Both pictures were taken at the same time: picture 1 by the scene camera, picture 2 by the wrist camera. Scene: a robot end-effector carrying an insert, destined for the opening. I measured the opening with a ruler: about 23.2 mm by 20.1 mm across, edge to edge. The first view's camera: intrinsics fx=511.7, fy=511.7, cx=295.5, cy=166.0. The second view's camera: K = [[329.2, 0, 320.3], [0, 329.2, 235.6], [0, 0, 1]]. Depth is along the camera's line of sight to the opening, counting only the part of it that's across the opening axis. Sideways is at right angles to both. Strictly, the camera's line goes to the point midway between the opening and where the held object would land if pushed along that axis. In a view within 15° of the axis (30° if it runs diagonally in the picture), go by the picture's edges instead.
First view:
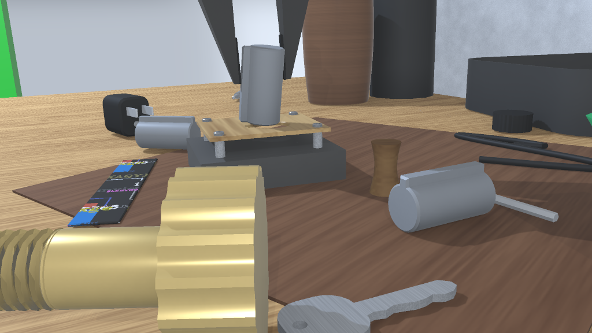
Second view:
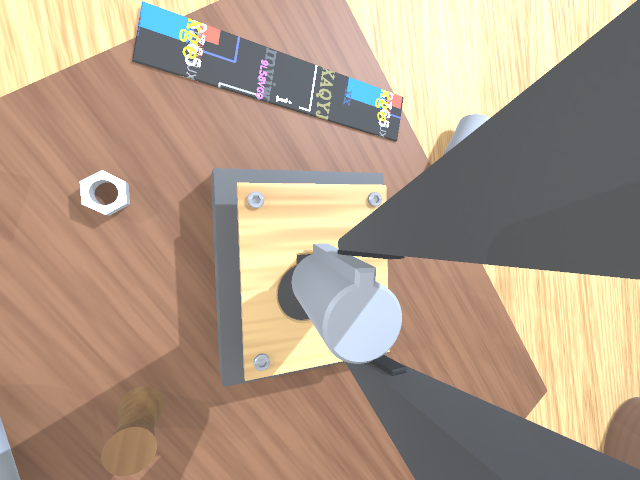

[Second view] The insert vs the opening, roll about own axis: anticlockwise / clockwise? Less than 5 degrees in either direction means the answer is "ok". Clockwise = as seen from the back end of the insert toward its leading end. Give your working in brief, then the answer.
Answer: Across its leading end, its midline runs from (318, 309) to (319, 250)
Matched to the opening, that would run from (319, 309) to (318, 250)
So it's rolled about 2° clockwise
So: ok
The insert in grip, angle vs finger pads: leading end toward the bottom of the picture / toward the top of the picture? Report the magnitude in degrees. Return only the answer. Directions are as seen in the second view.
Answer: 7 degrees up
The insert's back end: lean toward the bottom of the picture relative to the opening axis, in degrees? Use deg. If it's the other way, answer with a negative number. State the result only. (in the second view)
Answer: 7
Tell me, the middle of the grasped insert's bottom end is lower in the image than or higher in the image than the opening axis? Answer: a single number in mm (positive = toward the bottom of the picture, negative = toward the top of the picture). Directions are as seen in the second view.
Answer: -5.7
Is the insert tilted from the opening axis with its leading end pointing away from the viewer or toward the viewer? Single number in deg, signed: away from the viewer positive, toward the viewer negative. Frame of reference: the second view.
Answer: 4
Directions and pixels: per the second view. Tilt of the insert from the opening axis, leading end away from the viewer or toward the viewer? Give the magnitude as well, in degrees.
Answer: 4 degrees away
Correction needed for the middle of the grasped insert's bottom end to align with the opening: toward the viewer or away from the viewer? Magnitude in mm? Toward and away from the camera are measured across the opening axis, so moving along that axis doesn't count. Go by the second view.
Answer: 1.5 mm toward
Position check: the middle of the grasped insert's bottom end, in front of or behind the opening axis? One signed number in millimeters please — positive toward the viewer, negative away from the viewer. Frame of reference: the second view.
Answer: -1.5
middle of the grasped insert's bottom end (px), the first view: (262, 121)
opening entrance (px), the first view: (271, 124)
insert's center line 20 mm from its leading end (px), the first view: (264, 86)
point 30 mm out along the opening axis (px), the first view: (269, 69)
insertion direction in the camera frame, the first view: [0.03, 0.96, 0.26]
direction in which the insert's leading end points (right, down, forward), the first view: [-0.08, 0.94, 0.34]
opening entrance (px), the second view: (306, 292)
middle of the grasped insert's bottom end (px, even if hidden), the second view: (319, 280)
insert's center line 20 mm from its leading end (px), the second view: (336, 297)
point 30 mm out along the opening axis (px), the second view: (344, 314)
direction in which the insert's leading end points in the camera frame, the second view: [-0.26, -0.12, 0.96]
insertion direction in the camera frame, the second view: [-0.37, -0.03, 0.93]
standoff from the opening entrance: 1.4 mm
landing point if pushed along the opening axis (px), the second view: (317, 279)
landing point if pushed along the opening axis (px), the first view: (262, 123)
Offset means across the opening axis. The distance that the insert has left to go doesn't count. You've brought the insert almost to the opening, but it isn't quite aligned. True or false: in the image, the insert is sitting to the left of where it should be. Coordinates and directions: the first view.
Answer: True
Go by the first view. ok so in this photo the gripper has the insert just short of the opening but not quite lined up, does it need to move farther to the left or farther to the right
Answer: farther to the right
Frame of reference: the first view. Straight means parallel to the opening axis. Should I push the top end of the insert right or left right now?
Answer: Left
